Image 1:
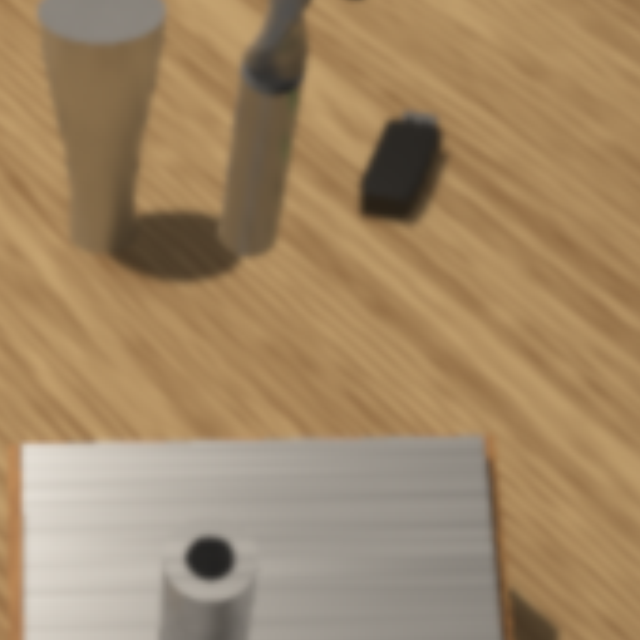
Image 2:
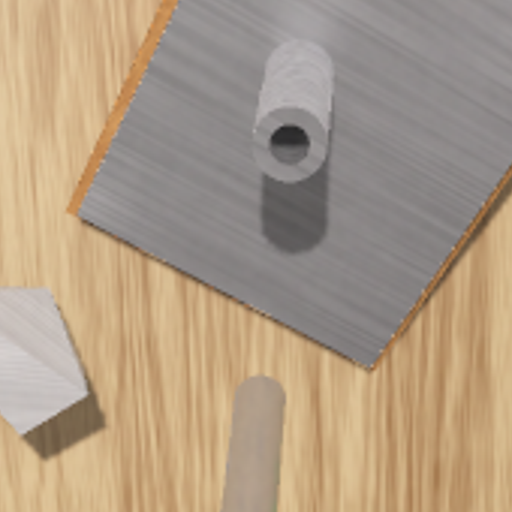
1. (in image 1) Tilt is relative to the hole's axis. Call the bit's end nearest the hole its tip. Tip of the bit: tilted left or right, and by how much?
Left by 2°

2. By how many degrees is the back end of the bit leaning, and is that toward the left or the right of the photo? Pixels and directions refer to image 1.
2°, toward the right.

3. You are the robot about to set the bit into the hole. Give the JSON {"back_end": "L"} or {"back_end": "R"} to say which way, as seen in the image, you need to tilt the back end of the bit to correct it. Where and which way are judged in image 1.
{"back_end": "L"}

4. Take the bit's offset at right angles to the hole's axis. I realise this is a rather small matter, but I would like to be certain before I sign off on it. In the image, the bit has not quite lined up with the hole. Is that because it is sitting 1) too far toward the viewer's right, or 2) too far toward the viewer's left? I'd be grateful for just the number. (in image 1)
1
